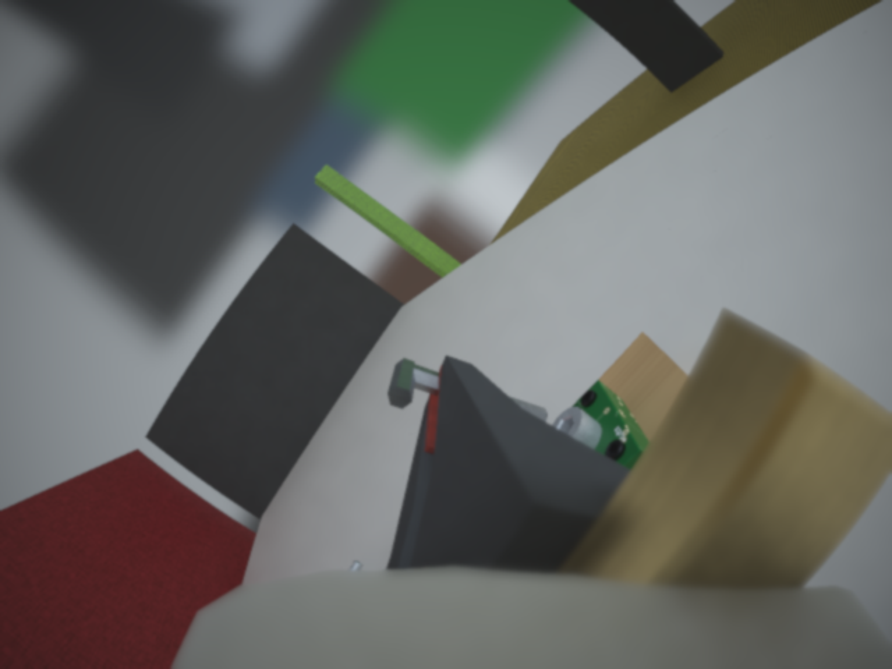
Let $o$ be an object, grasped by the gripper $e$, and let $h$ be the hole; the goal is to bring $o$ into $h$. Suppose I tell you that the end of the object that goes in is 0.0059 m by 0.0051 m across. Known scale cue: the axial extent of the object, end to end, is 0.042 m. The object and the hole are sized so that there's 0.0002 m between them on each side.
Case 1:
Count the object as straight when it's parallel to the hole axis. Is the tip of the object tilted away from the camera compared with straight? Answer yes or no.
no
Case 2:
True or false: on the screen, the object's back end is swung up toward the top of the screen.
False
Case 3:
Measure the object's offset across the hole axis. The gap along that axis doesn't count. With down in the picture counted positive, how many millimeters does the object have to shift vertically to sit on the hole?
-1.7 mm
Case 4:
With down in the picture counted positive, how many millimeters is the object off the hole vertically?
1.7 mm
